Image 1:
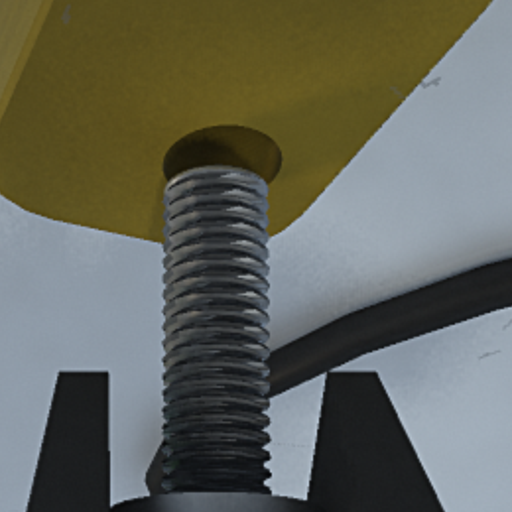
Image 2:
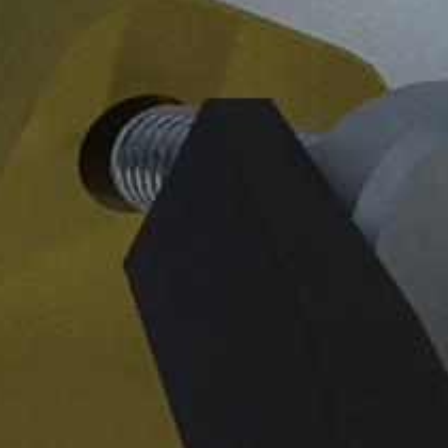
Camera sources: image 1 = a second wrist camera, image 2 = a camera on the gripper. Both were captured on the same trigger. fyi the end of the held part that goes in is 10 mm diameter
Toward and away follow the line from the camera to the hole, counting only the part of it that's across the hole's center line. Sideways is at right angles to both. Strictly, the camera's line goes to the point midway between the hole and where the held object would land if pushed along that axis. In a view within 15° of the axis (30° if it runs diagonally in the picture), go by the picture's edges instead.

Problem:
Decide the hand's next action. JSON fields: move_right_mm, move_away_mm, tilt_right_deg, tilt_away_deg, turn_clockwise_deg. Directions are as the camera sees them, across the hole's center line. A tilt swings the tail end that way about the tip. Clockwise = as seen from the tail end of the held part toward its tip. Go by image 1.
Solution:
{"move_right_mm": 0.7, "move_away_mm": -0.3, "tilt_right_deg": 3, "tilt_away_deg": -11, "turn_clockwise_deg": 0}

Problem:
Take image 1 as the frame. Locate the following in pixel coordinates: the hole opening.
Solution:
[222, 164]

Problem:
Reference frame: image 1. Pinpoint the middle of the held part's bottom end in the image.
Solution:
[215, 187]

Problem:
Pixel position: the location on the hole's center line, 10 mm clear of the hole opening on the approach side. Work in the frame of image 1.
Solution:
[227, 252]

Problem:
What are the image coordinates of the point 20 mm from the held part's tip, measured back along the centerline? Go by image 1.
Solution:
[216, 390]

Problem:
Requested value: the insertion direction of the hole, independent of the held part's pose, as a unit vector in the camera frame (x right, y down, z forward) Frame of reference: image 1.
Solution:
[0.00, -0.91, 0.42]

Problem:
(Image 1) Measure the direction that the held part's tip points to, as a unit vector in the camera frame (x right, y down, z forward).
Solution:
[0.02, -0.97, 0.24]

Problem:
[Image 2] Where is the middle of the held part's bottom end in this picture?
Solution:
[163, 158]

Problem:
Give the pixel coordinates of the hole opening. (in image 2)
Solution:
[141, 154]

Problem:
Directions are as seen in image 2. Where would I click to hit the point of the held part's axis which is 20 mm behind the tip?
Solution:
[314, 198]

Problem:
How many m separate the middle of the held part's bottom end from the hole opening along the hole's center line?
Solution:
0.0023 m

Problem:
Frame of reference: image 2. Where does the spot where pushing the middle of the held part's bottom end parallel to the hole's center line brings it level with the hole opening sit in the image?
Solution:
[150, 150]

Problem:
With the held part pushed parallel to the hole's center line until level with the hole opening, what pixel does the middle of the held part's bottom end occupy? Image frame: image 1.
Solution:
[214, 167]
